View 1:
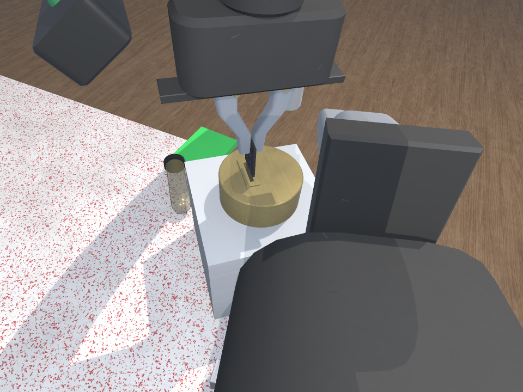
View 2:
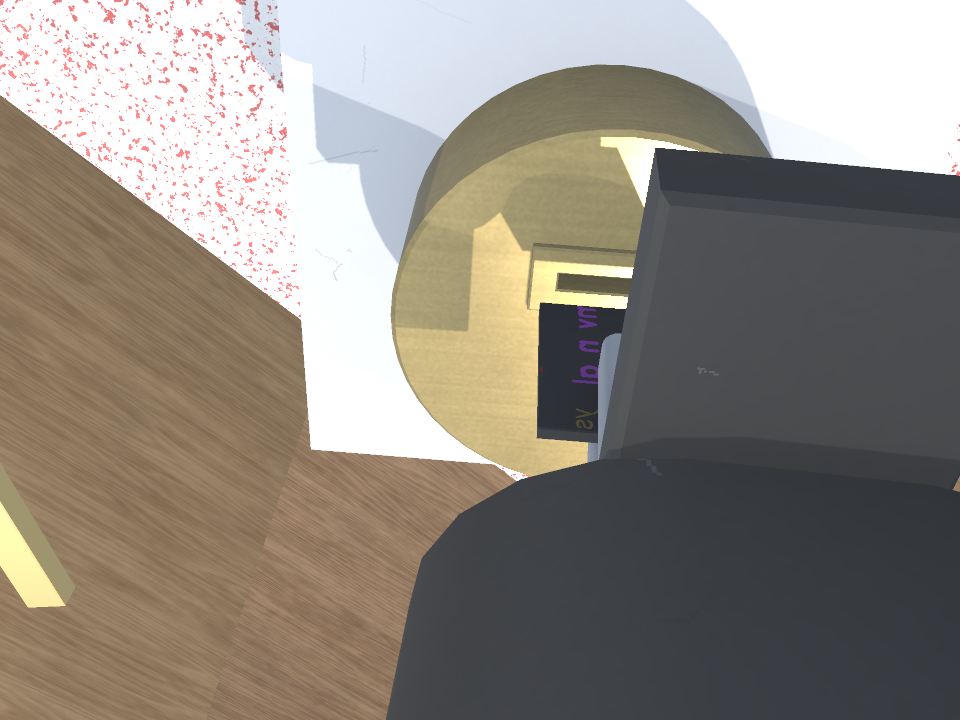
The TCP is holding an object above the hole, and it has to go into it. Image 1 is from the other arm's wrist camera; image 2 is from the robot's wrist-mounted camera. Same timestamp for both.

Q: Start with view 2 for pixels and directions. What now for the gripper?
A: Shift the object 3.6 mm right and 1.0 mm away from the camera. Then slide it straight in.

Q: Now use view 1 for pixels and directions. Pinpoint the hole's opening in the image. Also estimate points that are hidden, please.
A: (248, 171)

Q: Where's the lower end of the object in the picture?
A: (249, 167)

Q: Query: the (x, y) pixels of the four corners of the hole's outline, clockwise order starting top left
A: (243, 162), (246, 161), (253, 180), (250, 181)

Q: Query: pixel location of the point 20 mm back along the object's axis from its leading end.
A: (250, 150)

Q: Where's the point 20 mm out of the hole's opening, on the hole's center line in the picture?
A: (249, 155)

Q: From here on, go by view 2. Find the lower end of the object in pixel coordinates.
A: (611, 312)

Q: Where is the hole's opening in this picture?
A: (630, 287)

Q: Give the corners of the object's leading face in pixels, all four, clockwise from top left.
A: (539, 301), (684, 313), (682, 323), (538, 312)

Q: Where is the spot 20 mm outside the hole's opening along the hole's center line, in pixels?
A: (639, 355)

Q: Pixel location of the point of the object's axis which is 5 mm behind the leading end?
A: (613, 329)

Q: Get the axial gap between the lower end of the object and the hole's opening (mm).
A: 8.6

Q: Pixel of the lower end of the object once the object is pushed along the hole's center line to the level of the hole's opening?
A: (608, 285)

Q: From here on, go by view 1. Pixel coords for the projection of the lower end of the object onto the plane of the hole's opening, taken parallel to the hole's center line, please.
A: (249, 174)
